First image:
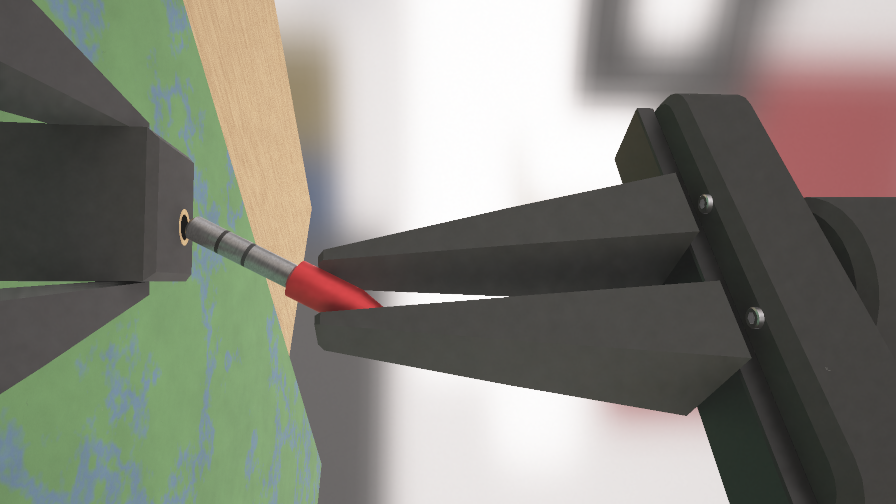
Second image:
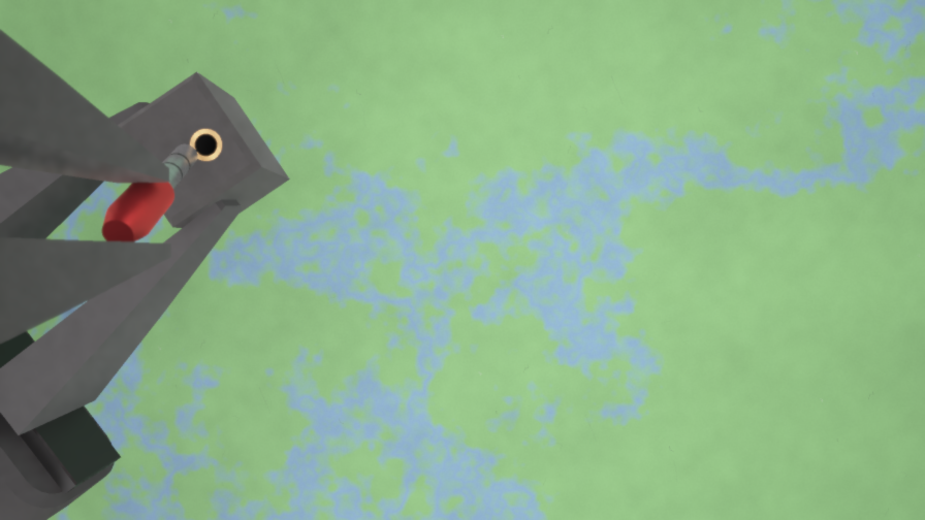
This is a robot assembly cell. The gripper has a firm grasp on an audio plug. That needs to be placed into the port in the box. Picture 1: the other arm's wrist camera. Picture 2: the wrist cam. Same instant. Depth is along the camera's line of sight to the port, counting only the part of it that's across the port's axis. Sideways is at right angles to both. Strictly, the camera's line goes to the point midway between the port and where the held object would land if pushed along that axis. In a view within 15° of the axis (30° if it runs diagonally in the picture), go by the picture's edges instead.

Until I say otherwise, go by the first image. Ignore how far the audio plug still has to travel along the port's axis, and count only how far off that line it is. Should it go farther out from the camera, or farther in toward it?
Farther out from the camera, 5 mm.
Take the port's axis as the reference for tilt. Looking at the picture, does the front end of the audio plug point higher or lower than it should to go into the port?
higher
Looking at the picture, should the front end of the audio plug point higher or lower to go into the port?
lower
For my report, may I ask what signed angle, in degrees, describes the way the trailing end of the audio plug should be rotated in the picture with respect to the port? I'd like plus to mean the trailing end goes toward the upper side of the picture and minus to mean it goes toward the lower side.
+25°
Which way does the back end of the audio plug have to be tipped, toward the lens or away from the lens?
Away from the lens
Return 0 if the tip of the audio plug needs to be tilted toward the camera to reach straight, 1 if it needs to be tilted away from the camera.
0
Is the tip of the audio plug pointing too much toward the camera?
No
